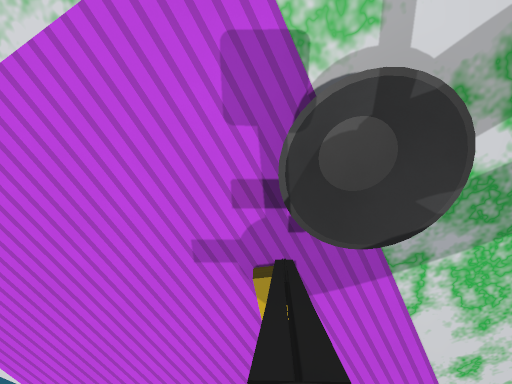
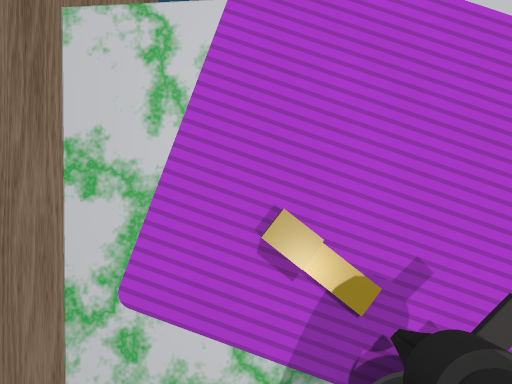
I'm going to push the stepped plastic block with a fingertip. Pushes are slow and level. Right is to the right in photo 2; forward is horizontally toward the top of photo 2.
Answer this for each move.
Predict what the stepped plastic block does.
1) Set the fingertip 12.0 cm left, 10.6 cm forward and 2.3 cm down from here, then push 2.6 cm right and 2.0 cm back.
It slides along with almost no turn.
